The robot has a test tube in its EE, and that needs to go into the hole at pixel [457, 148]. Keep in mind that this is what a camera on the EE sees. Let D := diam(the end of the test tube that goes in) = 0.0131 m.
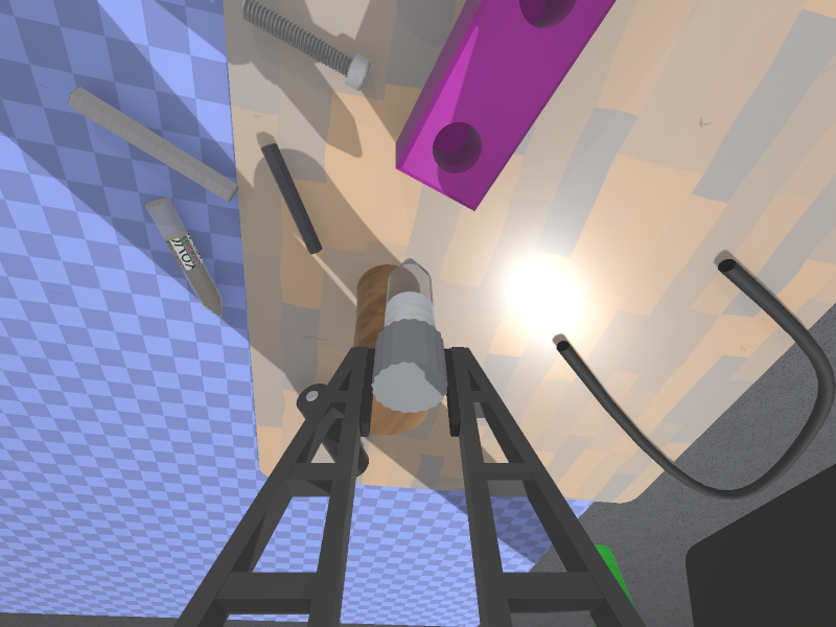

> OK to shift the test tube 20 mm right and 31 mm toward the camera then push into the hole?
Yes. It's already straight, so go ahead.
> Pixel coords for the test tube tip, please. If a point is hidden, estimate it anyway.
(409, 262)
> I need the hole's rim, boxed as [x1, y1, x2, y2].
[432, 122, 481, 173]
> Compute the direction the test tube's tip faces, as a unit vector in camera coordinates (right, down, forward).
[0.00, -0.59, 0.80]
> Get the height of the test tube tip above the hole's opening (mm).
3 mm
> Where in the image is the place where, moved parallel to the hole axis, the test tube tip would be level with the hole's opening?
(409, 258)
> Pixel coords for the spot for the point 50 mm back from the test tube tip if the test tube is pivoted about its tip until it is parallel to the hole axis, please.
(415, 376)
